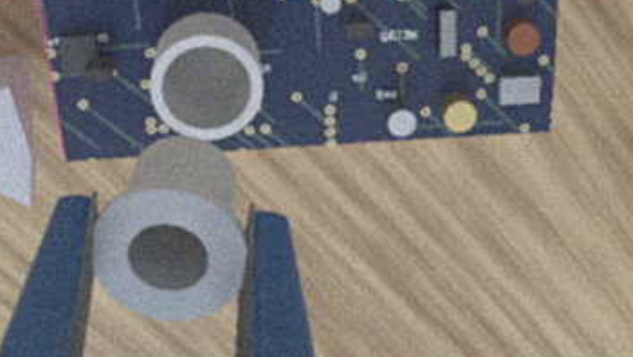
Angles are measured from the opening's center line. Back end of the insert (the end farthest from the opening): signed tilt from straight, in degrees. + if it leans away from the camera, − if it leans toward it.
3.1°
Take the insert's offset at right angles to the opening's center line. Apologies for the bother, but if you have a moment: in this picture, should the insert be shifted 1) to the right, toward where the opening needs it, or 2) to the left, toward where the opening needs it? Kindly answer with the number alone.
1
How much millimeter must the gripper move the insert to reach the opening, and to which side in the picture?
2.6 mm to the right
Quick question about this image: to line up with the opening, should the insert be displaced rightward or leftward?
It should be displaced rightward.
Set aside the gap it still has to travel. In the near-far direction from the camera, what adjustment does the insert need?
Move it nearer the camera.
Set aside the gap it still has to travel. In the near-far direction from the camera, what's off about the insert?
It's too far from the camera.
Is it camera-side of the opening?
No.
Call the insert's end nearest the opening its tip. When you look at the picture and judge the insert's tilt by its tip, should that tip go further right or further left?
The tip should go further left.
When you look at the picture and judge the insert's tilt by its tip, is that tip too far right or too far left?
The tip is too far right.
